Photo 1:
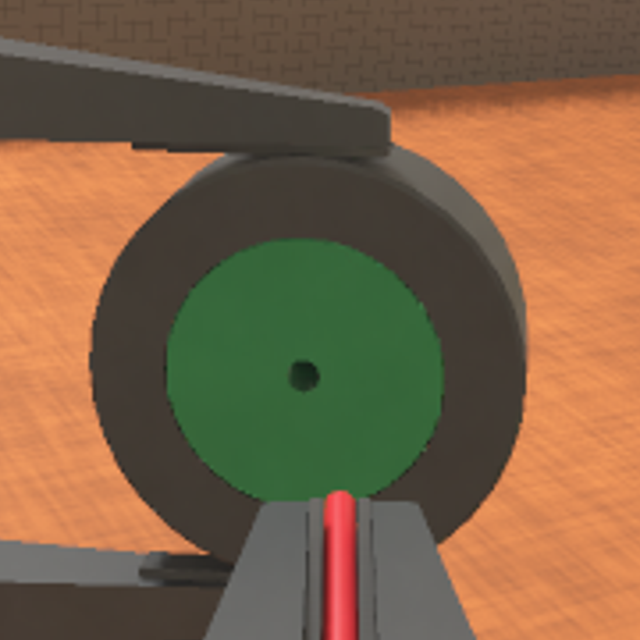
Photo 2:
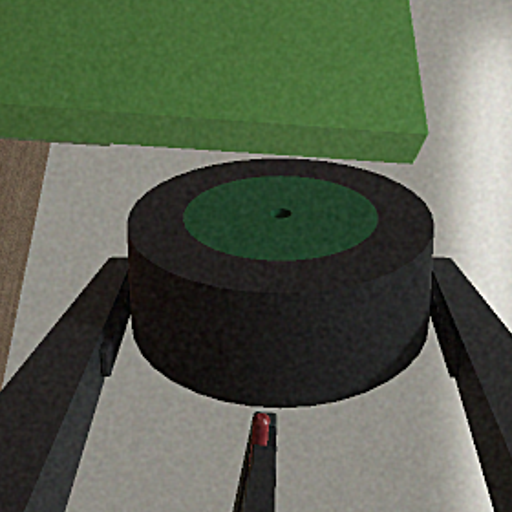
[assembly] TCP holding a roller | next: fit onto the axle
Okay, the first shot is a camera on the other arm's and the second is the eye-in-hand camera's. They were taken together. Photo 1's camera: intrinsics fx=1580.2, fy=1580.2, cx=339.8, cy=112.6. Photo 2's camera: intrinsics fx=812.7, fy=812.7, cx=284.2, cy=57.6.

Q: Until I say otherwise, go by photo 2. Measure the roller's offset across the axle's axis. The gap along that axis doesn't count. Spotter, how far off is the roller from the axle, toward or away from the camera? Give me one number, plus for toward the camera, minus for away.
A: +5 mm
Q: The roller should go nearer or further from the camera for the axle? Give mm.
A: Further, 5 mm.
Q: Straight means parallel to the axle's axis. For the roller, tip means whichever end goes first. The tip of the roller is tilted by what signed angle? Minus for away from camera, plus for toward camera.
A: +7°
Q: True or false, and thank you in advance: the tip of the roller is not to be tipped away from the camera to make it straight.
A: False
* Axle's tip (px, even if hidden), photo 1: (340, 502)
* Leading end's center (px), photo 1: (303, 376)
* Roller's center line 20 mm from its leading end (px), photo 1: (324, 329)
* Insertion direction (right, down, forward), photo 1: [0.00, 0.25, -0.97]
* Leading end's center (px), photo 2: (280, 313)
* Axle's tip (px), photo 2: (261, 416)
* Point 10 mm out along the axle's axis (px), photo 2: (265, 379)
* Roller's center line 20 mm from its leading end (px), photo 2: (280, 218)
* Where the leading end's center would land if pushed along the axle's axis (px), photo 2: (267, 434)
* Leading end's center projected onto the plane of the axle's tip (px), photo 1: (296, 491)
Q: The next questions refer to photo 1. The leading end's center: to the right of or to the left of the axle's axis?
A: Left
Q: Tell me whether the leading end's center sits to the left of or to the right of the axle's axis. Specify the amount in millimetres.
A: Left, 5 mm
